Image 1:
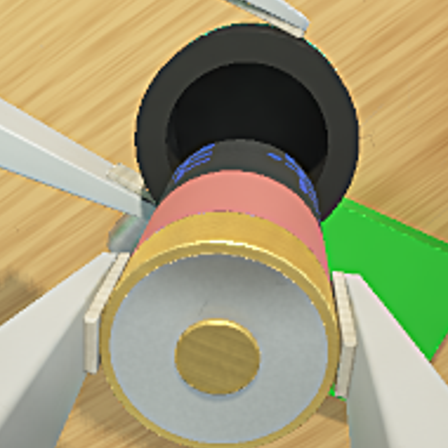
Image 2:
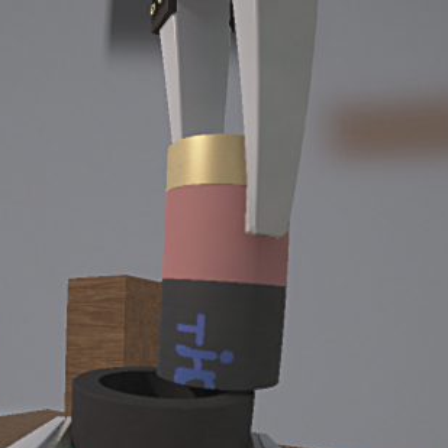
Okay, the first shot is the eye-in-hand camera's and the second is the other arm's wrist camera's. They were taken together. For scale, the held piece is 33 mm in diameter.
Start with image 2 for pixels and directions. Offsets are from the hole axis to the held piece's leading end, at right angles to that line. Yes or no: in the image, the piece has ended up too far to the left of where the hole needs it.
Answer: No
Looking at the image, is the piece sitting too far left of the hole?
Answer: No
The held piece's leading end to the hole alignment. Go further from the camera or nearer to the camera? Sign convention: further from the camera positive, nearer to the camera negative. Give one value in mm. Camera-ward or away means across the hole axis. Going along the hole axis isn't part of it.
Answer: -6.2
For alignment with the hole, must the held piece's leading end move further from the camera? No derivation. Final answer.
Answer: no
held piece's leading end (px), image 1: (240, 215)
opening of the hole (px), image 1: (246, 143)
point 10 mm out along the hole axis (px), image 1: (244, 154)
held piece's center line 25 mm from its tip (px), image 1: (233, 258)
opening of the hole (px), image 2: (164, 382)
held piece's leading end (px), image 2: (217, 377)
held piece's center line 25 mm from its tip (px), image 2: (224, 284)
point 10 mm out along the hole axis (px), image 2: (166, 344)
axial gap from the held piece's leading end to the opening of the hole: 1.2 mm
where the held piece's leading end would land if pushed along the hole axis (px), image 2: (217, 381)
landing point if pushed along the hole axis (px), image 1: (240, 213)
